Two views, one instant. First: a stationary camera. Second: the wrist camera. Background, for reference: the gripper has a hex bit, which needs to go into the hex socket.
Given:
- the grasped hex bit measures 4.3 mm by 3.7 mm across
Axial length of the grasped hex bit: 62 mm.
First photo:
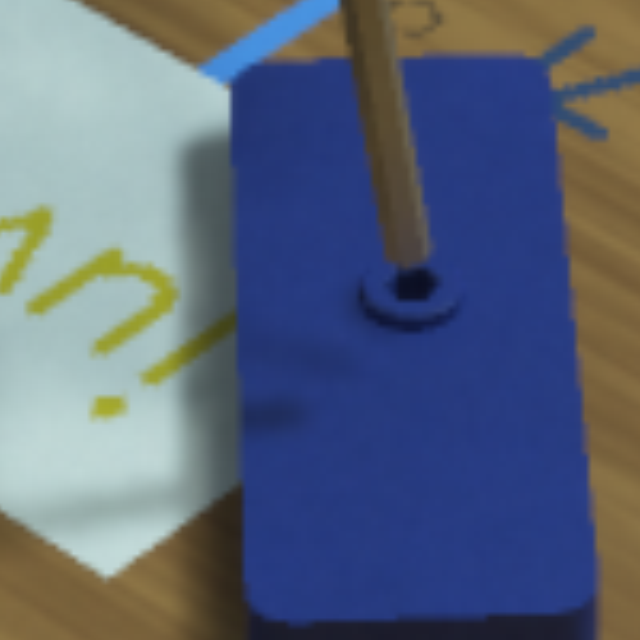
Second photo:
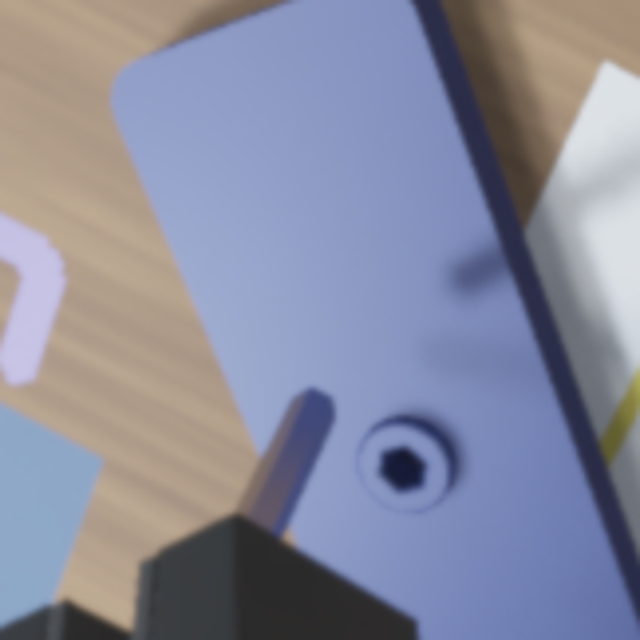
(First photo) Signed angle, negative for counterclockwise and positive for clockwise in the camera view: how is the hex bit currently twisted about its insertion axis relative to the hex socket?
-12°
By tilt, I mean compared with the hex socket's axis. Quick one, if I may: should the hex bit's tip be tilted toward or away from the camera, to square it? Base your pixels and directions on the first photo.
Away
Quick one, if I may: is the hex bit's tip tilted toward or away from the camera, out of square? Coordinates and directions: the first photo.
Toward
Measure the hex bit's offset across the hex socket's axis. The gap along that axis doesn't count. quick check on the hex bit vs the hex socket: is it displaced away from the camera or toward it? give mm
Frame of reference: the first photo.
toward the camera, 12 mm
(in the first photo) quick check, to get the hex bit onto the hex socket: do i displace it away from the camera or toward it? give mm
away from the camera, 12 mm
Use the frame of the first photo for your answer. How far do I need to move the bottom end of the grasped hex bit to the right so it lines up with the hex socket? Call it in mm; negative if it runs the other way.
0
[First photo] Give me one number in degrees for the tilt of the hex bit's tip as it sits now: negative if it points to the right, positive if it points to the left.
-8°
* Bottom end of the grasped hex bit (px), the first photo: (409, 257)
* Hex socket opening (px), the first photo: (411, 282)
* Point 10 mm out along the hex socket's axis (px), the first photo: (410, 198)
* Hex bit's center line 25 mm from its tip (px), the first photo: (367, 22)
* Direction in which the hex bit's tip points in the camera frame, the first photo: [0.12, 0.75, 0.65]
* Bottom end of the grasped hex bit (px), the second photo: (314, 407)
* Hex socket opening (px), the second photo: (402, 469)
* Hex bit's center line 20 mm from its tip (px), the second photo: (263, 514)
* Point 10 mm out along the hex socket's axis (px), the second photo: (369, 513)
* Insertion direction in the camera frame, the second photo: [0.29, -0.44, 0.85]
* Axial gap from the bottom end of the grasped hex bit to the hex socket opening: 13 mm
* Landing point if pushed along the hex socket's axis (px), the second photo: (362, 356)
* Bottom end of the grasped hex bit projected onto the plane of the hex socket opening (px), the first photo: (411, 365)
